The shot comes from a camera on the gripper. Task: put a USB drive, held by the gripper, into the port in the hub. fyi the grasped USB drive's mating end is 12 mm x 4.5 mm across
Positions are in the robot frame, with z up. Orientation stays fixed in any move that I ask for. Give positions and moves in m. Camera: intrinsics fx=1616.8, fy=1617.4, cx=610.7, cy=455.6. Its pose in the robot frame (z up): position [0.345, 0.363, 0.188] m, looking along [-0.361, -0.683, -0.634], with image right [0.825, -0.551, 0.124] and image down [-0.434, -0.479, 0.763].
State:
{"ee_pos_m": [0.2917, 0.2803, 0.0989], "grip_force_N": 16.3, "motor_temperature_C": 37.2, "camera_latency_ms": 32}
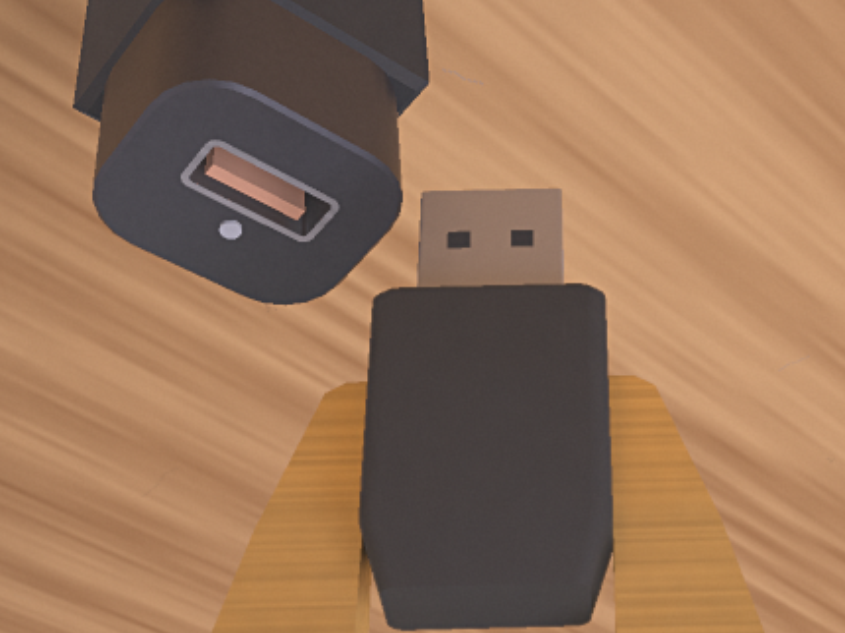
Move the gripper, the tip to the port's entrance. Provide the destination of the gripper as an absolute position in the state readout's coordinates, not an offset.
[0.2726, 0.2887, 0.0905]
